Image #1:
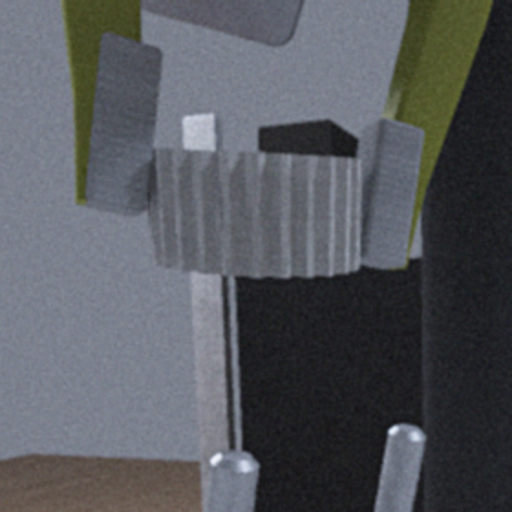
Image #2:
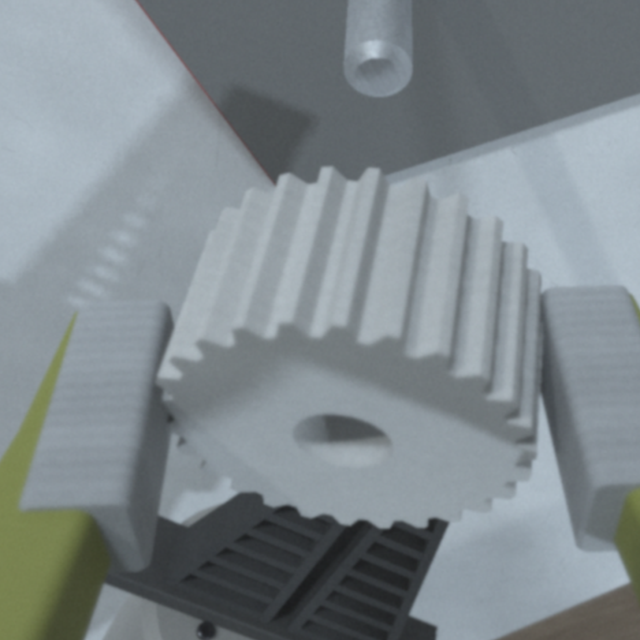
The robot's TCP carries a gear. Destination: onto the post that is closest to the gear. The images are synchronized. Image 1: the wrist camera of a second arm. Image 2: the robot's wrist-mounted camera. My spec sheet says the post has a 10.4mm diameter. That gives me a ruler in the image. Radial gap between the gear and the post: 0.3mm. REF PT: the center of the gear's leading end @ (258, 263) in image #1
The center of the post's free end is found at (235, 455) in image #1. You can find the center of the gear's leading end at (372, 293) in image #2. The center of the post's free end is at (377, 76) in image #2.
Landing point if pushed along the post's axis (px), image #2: (377, 77)
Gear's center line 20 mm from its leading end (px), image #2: (344, 433)
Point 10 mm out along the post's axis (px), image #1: (240, 412)
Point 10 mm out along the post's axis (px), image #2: (376, 120)
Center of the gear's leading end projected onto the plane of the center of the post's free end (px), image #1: (236, 456)
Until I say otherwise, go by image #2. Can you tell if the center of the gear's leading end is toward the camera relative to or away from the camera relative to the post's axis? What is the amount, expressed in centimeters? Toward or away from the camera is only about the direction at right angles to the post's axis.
Away, 0.02 cm
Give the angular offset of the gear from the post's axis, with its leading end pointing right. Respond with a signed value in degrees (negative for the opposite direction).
8
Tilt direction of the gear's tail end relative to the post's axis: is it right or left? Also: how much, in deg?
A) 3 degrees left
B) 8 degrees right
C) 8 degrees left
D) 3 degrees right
C
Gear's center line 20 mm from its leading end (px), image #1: (256, 159)
